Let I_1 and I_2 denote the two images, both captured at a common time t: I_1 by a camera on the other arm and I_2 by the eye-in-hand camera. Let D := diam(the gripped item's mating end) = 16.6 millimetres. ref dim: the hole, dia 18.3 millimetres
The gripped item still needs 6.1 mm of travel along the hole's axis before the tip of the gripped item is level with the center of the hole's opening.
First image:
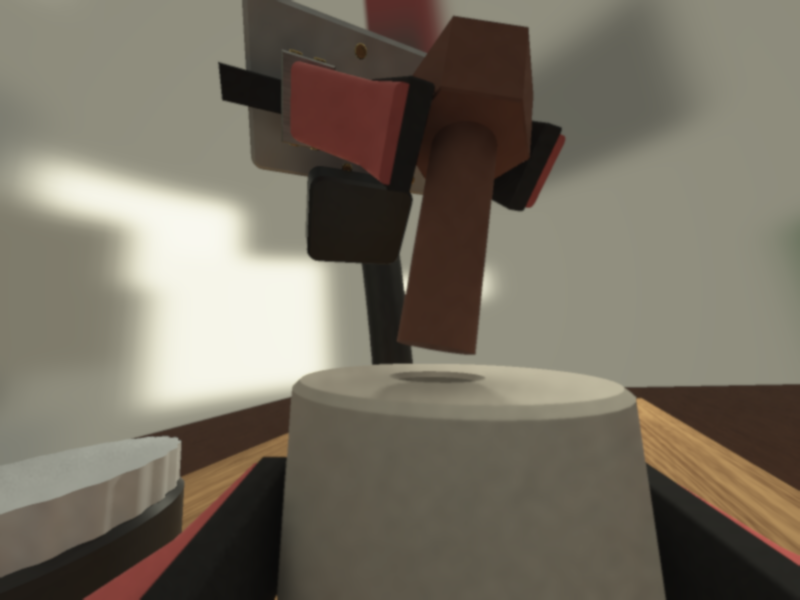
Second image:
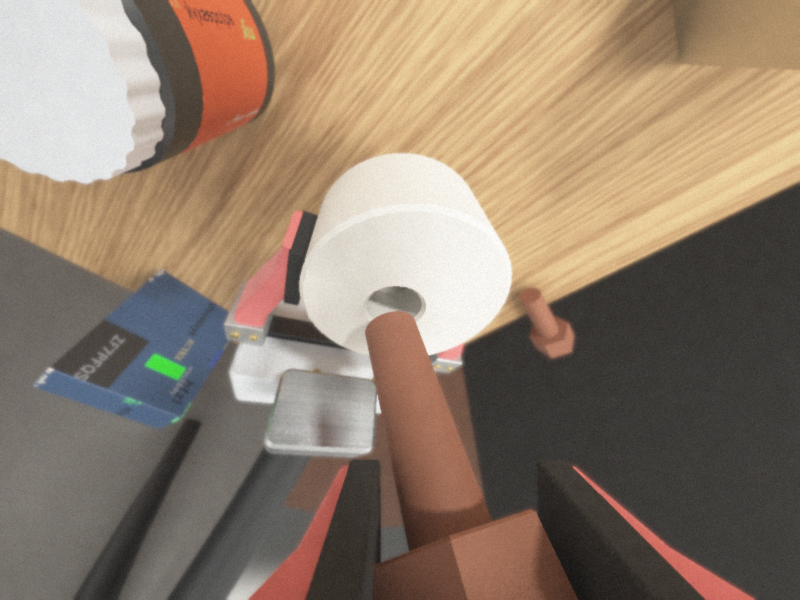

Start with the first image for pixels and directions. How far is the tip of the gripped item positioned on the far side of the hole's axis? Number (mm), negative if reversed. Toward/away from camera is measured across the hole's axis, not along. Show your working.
The first image: tip at [435, 348], hole at [436, 376]
The second image: tip at [390, 329], hole at [394, 309]
Let g be the gap along the axis, d the offset away from the first image's camera, and s the offset to the right in the first image
s ≈ 0.0 mm
In the first image it looks 5.7 mm out along the axis: 0.99 g + 0.11 d = 5.7
In the second image it looks 6.3 mm out along the axis: 0.74 g - 0.58 d + 0.35 s = 6.3
Solving: g = 6.1 mm, d = -3.1 mm
Final answer: -3.1

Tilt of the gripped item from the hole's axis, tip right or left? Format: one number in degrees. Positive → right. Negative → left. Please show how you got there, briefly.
Tip at [435, 348]
50 mm back along its center line: [462, 153]
If it were straight, that would be at [431, 140]
The difference has a component of 32.3 px right
At about 4.04 px/mm, that's 32.3 / 4.04 = 8.0 mm
Its rear end leans asin(8.0 / 50) = 9° that way, so its tip points left
Final answer: -9

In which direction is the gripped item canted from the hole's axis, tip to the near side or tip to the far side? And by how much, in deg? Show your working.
Tip at [435, 348]
50 mm back along its center line: [462, 153]
If it were straight, that would be at [431, 140]
The difference has a component of 12.5 px to the far side
At about 2.79 px/mm, that's 12.5 / 2.79 = 4.5 mm
Its rear end leans asin(4.5 / 50) = 5° that way, so its tip points to the near side
Final answer: 5° to the near side
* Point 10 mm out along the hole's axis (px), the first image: [435, 330]
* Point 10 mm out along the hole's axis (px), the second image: [396, 333]
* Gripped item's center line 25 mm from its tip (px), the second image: [412, 404]
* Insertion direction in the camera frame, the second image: [-0.06, -0.70, 0.72]
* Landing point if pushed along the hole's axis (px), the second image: [390, 314]
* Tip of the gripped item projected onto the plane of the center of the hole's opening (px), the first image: [435, 377]

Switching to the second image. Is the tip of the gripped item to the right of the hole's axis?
No

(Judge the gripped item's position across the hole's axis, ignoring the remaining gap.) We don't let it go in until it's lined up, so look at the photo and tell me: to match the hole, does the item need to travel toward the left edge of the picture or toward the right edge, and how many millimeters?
Toward the right edge, 1.6 mm
